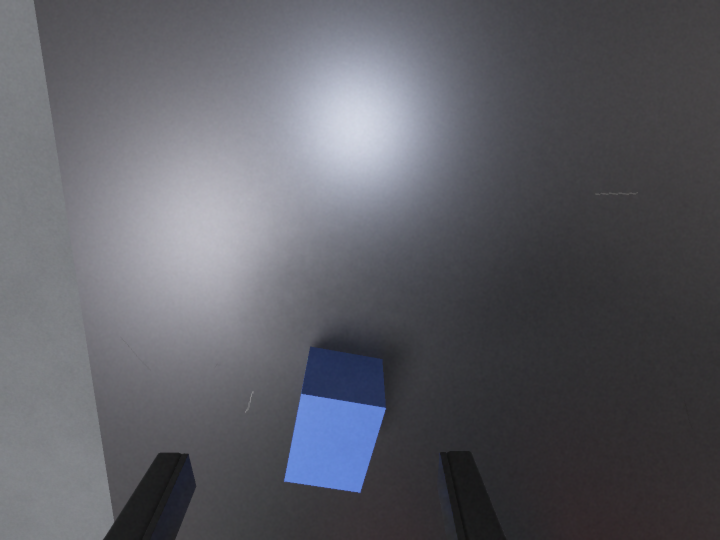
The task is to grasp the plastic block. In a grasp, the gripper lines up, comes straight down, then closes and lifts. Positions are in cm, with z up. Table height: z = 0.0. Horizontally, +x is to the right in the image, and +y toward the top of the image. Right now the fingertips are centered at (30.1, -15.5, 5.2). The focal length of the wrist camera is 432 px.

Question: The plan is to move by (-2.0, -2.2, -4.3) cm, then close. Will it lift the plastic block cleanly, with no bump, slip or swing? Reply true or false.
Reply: false

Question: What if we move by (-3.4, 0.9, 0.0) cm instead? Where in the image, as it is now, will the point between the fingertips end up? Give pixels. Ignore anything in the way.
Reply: (174, 442)

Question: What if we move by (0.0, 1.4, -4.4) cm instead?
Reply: (326, 327)
